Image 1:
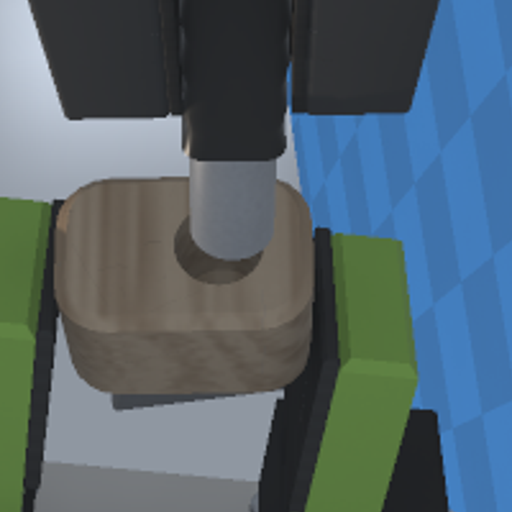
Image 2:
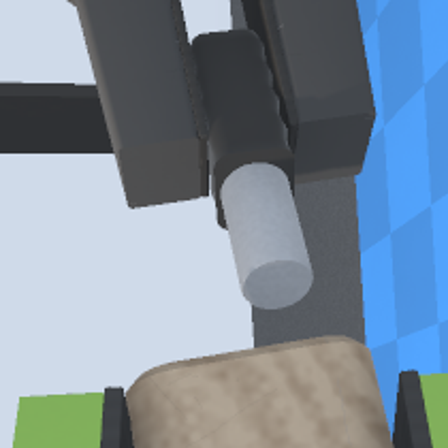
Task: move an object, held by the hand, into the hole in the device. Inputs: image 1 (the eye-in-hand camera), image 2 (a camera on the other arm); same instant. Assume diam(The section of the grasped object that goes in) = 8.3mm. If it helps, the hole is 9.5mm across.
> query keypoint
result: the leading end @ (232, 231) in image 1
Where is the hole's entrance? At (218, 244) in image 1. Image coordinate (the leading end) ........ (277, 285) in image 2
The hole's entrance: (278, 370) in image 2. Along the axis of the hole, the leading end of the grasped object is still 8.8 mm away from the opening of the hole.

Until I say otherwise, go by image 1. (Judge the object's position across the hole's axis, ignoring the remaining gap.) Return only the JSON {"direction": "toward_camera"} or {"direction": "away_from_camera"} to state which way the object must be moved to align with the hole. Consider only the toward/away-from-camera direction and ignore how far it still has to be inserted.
{"direction": "away_from_camera"}
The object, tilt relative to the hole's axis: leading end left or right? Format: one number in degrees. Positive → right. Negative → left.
-2
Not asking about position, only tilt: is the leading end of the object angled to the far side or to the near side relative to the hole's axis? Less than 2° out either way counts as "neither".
Near side
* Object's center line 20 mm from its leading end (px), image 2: (248, 162)
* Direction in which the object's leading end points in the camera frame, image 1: [0.00, 0.66, 0.75]
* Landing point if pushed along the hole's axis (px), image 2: (293, 357)
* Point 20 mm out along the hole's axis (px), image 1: (213, 145)
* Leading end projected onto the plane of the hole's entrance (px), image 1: (233, 271)
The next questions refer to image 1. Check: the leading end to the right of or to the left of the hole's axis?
Right
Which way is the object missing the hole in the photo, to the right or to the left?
It's missing it to the right.
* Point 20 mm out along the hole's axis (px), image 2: (244, 214)
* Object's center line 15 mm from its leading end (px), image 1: (233, 118)
